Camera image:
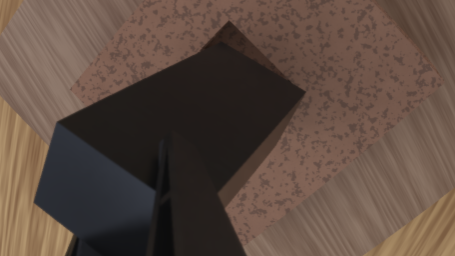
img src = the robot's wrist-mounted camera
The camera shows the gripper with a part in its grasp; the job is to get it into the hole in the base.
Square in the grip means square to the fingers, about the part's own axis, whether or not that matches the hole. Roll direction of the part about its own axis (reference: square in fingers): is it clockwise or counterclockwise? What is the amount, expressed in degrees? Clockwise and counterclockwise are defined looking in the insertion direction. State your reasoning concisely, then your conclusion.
Across its leading end, its midline runs from (208, 69) to (290, 119)
Square in the fingers, that would run from (215, 59) to (283, 129)
So it's rolled about 16° counterclockwise
Answer: 16 degrees counterclockwise
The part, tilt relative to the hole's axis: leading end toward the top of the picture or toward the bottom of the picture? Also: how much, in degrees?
1 degree down
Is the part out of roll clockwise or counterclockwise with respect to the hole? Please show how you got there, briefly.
Across its leading end, its midline runs from (208, 69) to (290, 119)
Matched to the hole, that would run from (216, 58) to (282, 130)
So it's rolled about 18° counterclockwise
Answer: Counterclockwise
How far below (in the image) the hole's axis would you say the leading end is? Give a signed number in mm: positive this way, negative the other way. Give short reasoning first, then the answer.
Leading end at (249, 94), hole at (240, 77)
Gap along the axis ≈ 11.0 mm
Pushed straight in, it lands at (253, 85)
Its miss has a component of 7.5 px toward the bottom of the picture
Scale that way ≈ 2.37 px/mm
Offset = 7.5 / 2.37 = 3.2 mm
Answer: +3.2
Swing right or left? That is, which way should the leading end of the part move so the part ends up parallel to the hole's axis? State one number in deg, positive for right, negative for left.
-9
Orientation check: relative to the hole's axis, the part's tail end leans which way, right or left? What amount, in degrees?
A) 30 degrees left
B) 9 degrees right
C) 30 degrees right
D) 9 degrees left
D
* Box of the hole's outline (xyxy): [184, 20, 298, 131]
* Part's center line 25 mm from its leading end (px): (225, 113)
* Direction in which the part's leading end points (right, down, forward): [0.41, -0.28, 0.87]
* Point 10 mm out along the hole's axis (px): (236, 84)
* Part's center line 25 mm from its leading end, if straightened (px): (236, 116)
